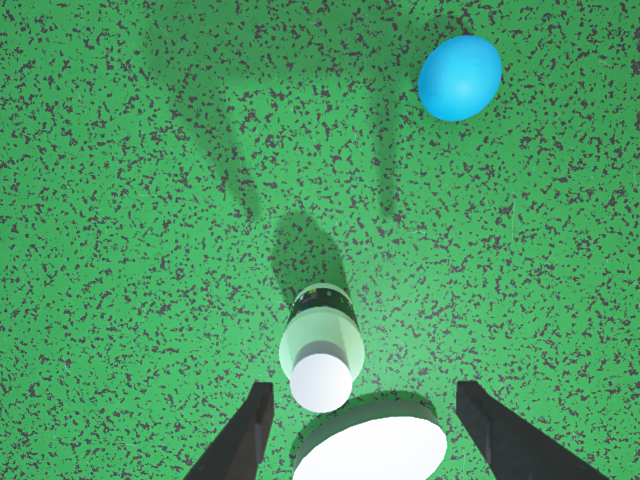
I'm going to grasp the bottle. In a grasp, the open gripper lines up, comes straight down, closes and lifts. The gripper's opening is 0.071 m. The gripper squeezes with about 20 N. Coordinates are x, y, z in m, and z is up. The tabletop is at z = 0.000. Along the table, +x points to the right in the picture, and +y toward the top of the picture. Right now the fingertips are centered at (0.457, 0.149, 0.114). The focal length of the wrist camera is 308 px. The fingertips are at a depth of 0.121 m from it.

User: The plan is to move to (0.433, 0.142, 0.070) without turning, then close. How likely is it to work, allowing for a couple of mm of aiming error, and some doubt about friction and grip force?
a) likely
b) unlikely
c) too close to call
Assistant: a

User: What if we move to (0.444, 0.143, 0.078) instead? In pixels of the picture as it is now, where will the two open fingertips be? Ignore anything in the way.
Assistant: (260, 366) and (398, 365)

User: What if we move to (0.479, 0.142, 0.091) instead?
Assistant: (328, 383) and (481, 382)

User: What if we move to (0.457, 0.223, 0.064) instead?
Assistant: (287, 209) and (422, 206)

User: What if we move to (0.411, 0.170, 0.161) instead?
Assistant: (49, 432) and (345, 431)

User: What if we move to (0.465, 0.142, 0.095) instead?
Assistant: (298, 386) and (454, 385)

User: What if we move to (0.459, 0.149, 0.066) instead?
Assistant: (292, 346) and (422, 344)

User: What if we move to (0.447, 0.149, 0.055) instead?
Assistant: (273, 336) and (394, 335)

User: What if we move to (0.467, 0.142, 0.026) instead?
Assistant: (310, 329) and (415, 328)
